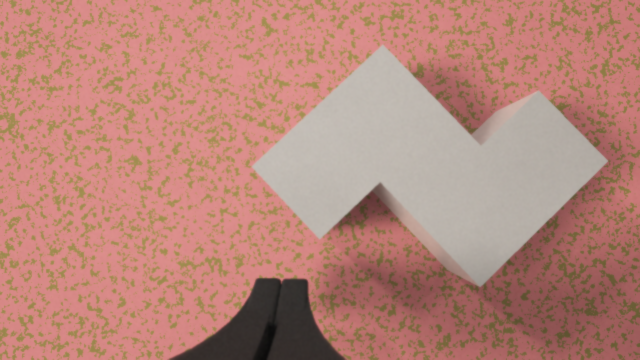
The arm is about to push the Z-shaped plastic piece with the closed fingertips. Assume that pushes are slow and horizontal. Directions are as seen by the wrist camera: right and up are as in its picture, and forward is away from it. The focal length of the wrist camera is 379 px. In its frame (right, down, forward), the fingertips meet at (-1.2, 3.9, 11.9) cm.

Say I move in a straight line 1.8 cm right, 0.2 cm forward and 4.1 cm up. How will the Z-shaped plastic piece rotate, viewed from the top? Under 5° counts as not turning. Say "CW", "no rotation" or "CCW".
CW

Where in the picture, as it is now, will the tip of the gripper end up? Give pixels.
(338, 173)

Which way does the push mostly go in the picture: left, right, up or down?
up

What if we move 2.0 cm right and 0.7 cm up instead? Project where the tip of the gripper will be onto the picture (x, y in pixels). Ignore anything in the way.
(345, 280)
